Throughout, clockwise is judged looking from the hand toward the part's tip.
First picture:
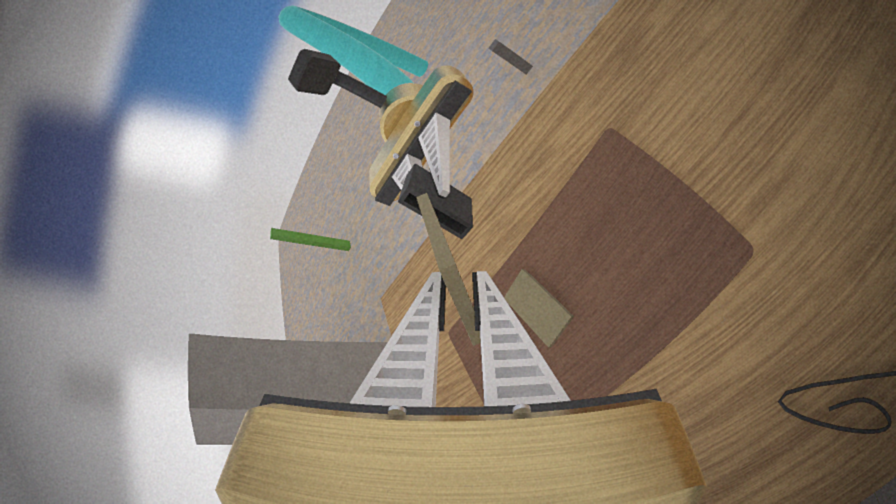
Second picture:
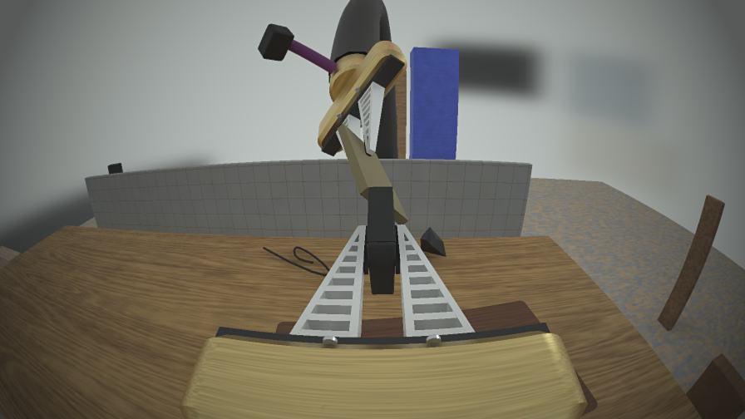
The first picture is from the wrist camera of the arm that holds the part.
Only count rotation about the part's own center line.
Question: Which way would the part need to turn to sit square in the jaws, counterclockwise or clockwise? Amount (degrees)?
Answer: clockwise, 18°
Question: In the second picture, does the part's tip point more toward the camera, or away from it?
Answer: toward
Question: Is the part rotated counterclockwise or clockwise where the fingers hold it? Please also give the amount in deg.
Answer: counterclockwise, 18°
